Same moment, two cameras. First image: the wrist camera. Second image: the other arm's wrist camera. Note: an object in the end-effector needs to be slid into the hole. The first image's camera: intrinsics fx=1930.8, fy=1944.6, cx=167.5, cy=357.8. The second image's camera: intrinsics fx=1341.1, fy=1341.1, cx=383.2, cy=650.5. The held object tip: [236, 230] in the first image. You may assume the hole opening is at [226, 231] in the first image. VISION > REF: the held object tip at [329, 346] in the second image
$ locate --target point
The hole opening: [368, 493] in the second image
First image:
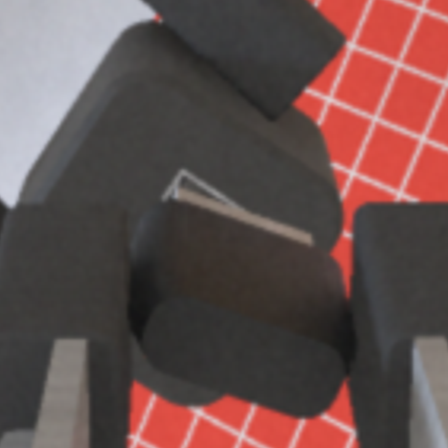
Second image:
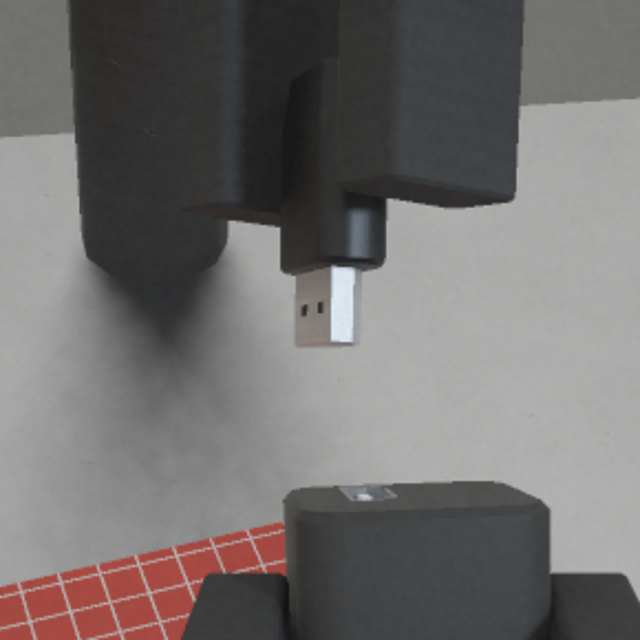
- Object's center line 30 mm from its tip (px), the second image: [334, 87]
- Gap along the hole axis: 18.5 mm
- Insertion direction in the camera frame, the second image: [0.02, 0.97, 0.23]
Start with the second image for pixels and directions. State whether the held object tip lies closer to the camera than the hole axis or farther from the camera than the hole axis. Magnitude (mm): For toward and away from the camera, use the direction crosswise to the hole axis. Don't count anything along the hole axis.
Closer, 2.9 mm
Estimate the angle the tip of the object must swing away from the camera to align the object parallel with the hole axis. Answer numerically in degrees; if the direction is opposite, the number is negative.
3
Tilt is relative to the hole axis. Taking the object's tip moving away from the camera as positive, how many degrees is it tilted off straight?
-3°
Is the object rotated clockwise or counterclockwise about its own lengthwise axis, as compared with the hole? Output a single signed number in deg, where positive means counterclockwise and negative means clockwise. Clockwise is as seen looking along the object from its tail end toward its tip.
14
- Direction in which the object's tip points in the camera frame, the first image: [0.01, -0.40, 0.92]
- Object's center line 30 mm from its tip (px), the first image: [243, 351]
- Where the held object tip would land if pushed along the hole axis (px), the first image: [233, 184]
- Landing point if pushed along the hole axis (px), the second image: [333, 496]
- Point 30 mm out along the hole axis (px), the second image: [362, 249]
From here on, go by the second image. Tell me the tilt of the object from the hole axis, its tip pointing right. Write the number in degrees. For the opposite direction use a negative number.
-3
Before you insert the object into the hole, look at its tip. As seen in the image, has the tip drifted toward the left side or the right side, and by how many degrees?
The left side, 3 degrees
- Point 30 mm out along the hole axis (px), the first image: [230, 317]
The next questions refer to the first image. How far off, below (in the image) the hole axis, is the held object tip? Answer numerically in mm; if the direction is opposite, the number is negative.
-5.2
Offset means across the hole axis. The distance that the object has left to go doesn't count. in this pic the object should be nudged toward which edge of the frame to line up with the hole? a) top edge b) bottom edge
b
